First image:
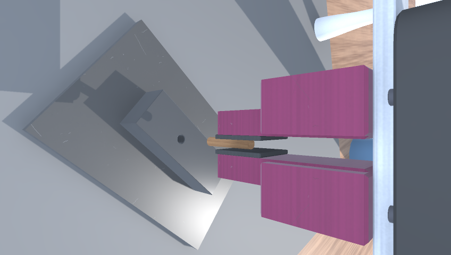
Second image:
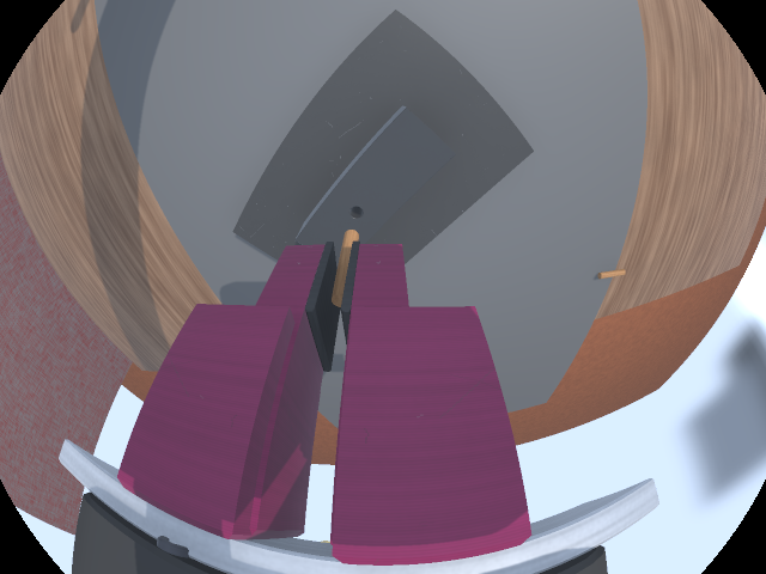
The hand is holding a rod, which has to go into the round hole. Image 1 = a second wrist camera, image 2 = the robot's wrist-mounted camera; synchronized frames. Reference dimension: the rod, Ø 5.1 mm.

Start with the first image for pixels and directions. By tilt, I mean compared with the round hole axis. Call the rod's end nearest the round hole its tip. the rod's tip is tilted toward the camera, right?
no
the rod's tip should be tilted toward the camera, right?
yes
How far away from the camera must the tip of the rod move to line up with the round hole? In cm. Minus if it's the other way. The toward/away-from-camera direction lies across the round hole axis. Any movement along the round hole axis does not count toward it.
-0.2
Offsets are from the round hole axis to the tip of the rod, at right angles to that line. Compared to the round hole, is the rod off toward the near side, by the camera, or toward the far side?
Toward the far side, 2 mm.
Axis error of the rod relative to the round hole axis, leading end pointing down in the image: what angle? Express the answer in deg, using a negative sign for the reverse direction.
0
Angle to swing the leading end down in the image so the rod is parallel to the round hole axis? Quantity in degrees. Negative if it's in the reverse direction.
0
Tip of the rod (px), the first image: (210,141)
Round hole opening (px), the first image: (181,139)
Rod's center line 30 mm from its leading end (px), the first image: (250,144)
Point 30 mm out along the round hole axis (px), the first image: (214,141)
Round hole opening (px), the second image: (356,212)
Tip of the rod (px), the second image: (351,235)
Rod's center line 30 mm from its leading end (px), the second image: (341,300)
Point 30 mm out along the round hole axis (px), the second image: (348,251)
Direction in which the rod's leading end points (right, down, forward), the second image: [0.00, -0.69, 0.72]
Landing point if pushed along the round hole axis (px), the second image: (357,207)
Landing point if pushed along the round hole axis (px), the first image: (184,139)
